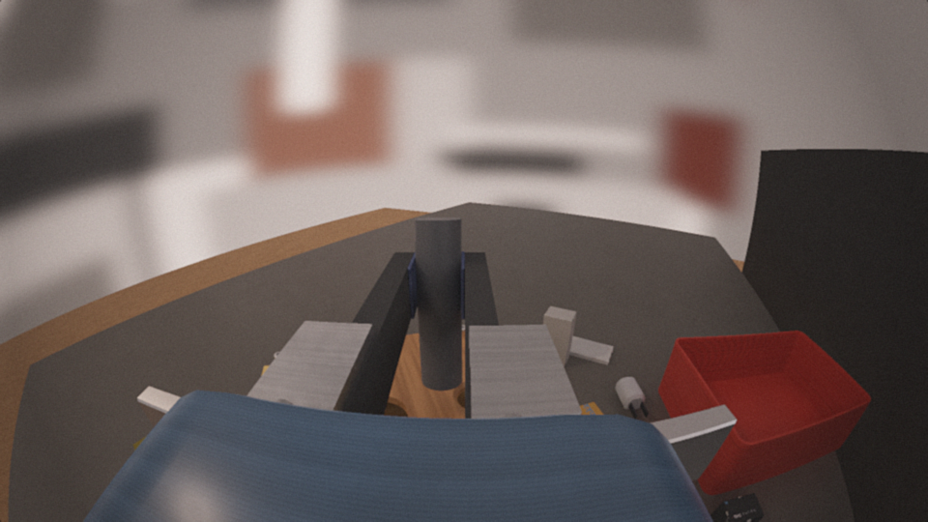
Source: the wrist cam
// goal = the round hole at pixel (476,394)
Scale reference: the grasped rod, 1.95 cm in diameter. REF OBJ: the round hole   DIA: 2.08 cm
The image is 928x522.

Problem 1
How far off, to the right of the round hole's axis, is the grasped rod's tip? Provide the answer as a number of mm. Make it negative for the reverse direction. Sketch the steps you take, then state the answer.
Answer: Tip at [442, 379], round hole at [476, 394]
Gap along the axis ≈ 16.4 mm
Pushed straight in, it lands at [443, 403]
Its miss has a component of 33.4 px left
Scale that way ≈ 1.95 px/mm
Offset = 33.4 / 1.95 = 17.1 mm
=> -17.1
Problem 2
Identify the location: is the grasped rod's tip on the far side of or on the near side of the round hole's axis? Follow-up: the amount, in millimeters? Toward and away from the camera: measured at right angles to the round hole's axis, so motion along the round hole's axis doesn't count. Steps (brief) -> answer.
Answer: Tip at [442, 379], round hole at [476, 394]
Gap along the axis ≈ 16.4 mm
Pushed straight in, it lands at [443, 403]
Its miss has a component of 9.2 px to the near side
Scale that way ≈ 1.3 px/mm
Offset = 9.2 / 1.3 = 7.1 mm
=> near side, 7.1 mm
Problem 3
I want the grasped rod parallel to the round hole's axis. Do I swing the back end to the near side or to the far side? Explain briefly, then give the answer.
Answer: If it were straight, the grasped rod would be seen about 50° from end-on
It's seen about 58° from end-on
Its back end leans 58 - 50 = 8° to the far side, so its tip points to the near side
=> near side
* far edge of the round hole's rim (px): [475, 381]
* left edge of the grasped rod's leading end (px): [421, 379]
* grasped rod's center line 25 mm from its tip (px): [440, 332]
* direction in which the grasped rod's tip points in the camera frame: [0.00, 0.98, 0.20]
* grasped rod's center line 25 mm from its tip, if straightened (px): [440, 336]
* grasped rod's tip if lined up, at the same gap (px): [477, 370]
